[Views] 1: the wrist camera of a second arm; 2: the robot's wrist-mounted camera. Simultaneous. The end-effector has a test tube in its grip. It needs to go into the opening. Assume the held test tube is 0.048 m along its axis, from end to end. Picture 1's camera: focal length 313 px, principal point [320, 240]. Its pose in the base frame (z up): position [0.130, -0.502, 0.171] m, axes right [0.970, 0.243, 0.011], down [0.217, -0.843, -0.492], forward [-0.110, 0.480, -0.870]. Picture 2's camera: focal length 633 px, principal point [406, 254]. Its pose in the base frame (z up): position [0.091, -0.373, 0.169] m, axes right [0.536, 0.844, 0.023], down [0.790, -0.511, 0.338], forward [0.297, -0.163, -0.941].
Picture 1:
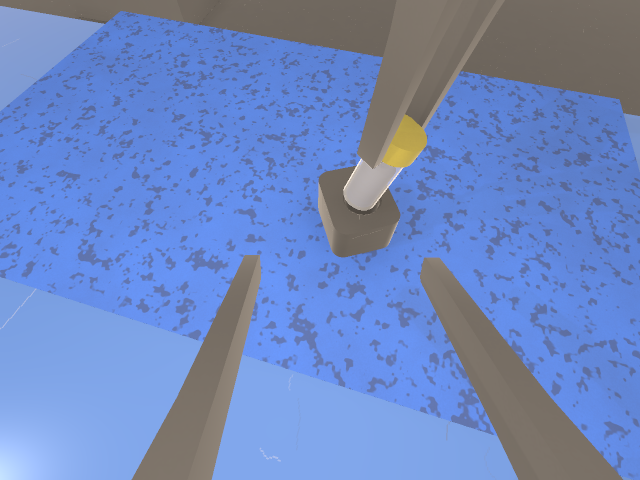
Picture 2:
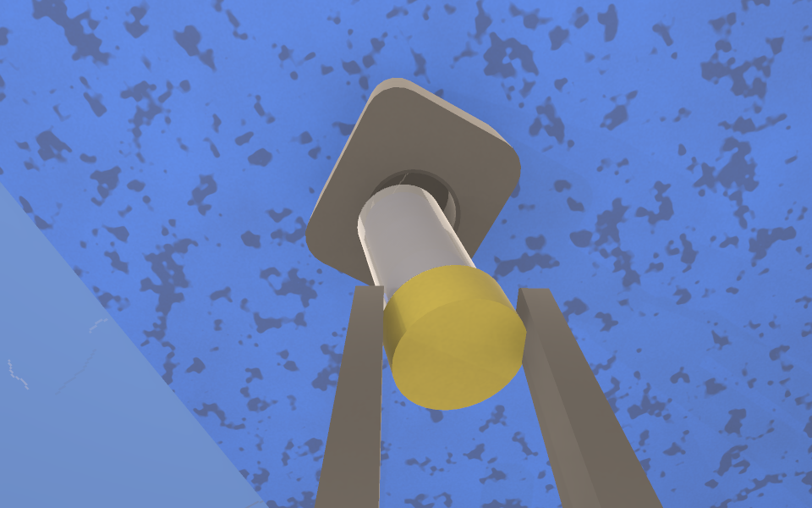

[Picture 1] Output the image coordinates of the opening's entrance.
[362, 199]
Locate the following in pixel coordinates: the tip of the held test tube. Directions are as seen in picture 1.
[358, 196]
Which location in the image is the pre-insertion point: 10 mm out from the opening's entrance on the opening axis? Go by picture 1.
[364, 187]
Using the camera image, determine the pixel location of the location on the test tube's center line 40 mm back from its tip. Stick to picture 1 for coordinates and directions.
[394, 144]
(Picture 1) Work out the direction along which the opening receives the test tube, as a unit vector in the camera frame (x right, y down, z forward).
[-0.01, 0.49, 0.87]
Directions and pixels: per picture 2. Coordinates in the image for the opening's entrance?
[413, 216]
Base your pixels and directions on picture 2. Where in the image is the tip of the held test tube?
[398, 221]
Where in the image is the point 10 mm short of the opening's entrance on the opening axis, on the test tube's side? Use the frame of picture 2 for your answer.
[414, 229]
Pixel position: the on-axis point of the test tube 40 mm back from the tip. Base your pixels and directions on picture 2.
[447, 328]
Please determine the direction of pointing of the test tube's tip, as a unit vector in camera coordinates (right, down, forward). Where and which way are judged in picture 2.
[-0.22, -0.50, 0.84]
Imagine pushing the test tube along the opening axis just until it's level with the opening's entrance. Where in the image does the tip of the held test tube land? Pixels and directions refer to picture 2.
[398, 215]
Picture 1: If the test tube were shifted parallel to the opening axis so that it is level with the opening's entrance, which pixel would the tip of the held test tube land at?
[357, 202]
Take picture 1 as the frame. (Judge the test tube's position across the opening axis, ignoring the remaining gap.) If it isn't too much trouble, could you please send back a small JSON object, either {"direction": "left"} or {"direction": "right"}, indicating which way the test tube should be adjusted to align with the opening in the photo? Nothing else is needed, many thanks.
{"direction": "right"}
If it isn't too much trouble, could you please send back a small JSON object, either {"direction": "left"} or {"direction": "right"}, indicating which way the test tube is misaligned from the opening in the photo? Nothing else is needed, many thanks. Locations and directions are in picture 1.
{"direction": "left"}
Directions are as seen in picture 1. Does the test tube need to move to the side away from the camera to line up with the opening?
Yes
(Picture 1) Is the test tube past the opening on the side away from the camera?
No
